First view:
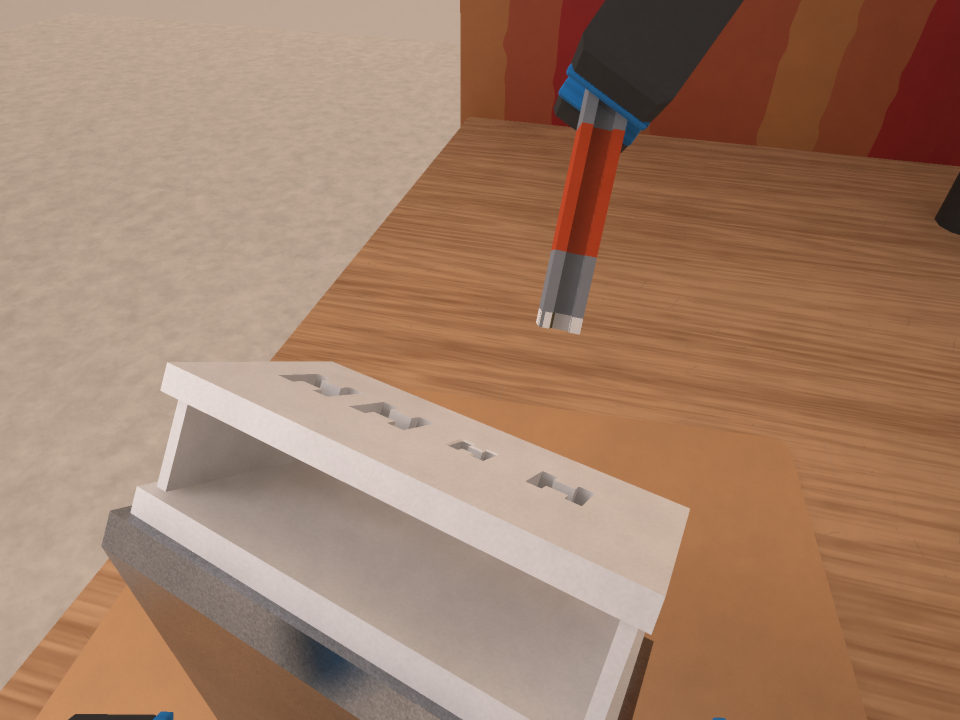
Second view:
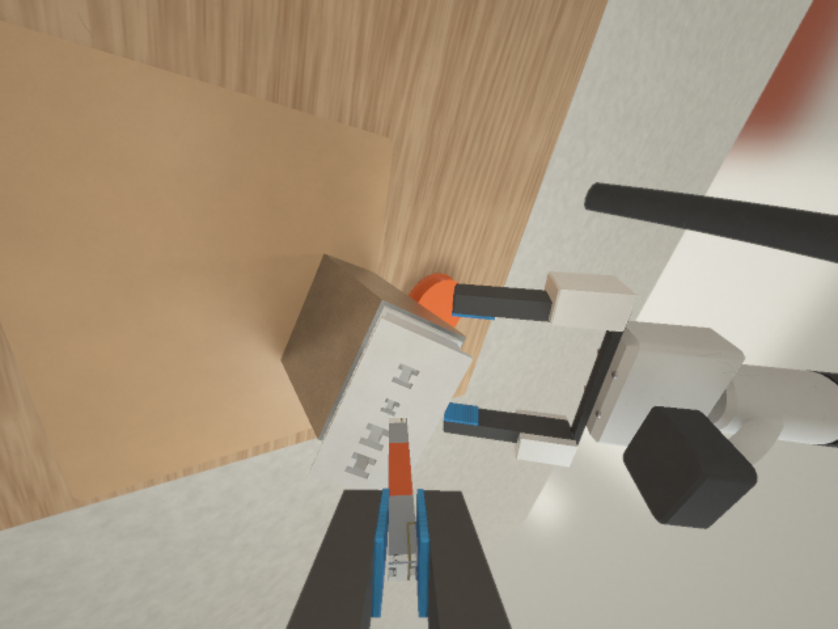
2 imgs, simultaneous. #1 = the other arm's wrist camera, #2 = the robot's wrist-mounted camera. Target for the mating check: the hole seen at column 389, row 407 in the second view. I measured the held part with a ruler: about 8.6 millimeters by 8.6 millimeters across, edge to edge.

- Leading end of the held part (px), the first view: [557, 328]
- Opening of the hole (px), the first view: [472, 449]
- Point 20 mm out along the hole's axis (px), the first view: [498, 366]
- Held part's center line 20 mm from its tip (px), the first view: [577, 235]
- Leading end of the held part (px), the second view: [397, 425]
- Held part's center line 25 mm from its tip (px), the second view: [399, 467]
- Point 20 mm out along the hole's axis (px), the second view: [388, 427]
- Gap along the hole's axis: 32.2 mm
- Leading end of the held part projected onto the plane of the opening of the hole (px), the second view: [398, 393]
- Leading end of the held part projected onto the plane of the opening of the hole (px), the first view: [511, 467]
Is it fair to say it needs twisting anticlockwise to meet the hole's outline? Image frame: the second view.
No
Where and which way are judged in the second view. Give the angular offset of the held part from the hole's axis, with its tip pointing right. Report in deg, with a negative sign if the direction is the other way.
-2
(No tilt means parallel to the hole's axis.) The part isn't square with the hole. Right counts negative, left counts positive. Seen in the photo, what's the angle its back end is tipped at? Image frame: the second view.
-2°
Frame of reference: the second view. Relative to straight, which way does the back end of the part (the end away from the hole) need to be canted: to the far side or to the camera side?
Camera side
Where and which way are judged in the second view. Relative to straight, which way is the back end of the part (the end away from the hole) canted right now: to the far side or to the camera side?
Far side
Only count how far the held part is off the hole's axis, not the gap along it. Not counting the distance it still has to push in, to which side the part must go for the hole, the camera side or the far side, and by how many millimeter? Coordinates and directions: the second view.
To the far side, 9.3 mm.
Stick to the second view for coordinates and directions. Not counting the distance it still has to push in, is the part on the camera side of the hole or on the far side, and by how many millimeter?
On the camera side, 9.3 mm.
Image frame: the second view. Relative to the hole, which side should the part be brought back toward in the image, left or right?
Left
